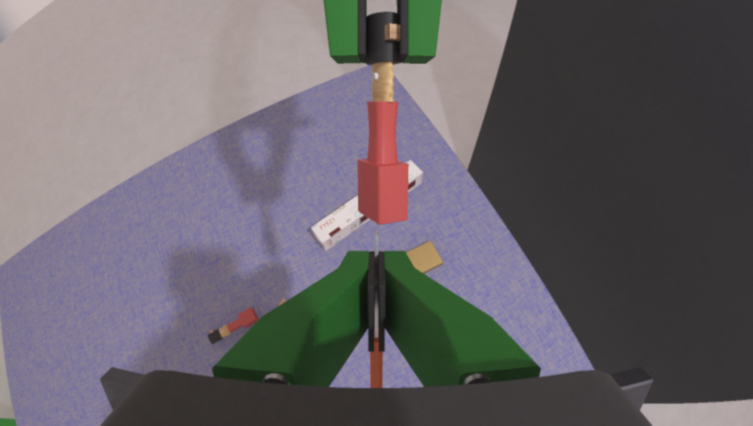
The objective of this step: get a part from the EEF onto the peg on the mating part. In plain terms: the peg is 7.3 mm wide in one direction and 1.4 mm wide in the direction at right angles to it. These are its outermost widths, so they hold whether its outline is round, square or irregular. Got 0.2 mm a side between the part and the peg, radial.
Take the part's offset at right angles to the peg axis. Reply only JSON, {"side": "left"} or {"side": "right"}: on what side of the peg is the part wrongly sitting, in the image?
{"side": "right"}
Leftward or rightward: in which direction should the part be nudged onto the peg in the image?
Leftward
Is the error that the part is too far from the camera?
No
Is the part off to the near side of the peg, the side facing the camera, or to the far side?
near
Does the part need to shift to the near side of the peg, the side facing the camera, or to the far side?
far
